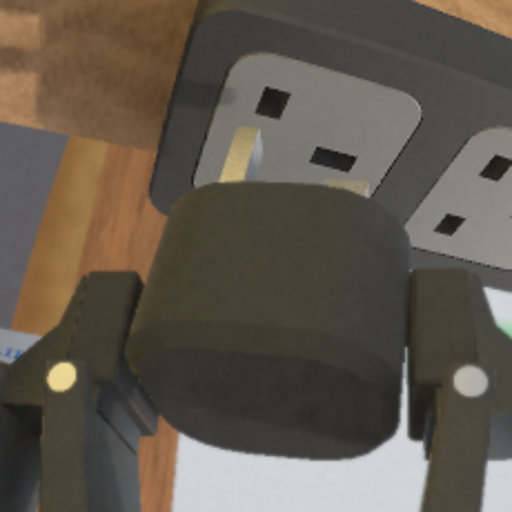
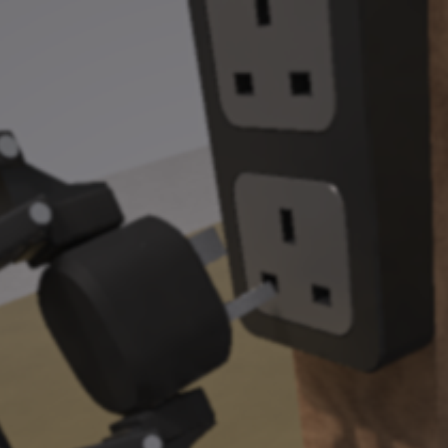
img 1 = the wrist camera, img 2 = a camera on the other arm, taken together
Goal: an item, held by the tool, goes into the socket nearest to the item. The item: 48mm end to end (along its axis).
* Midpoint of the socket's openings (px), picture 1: [300, 151]
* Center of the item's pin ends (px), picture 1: [307, 183]
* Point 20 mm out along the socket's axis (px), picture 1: [296, 225]
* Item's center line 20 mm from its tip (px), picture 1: [290, 267]
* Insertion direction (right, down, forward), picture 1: [-0.04, -0.86, 0.51]
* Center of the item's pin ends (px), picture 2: [231, 267]
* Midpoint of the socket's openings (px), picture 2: [290, 254]
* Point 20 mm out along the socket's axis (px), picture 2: [233, 275]
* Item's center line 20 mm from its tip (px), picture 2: [173, 298]
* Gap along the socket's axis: 15.2 mm
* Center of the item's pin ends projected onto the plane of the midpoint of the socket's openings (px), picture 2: [274, 252]
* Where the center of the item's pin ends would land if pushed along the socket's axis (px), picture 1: [309, 128]
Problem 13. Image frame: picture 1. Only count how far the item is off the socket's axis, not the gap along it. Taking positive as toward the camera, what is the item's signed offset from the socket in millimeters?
+6.9 mm
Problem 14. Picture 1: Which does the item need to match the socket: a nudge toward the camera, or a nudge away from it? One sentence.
It needs a nudge away from the camera.
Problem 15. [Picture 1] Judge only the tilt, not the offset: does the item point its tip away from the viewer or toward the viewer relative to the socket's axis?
Away
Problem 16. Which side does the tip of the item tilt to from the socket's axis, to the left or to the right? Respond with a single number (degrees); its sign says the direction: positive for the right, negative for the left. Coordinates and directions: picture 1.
7.3
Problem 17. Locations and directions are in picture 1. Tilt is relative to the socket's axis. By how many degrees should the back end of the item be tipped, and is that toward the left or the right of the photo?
7.3°, toward the right.
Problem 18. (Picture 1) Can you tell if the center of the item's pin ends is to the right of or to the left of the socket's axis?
Right
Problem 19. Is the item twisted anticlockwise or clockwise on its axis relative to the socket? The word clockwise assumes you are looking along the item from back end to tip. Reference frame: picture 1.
Anticlockwise
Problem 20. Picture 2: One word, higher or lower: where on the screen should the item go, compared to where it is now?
lower
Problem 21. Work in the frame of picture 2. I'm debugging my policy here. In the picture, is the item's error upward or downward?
Upward
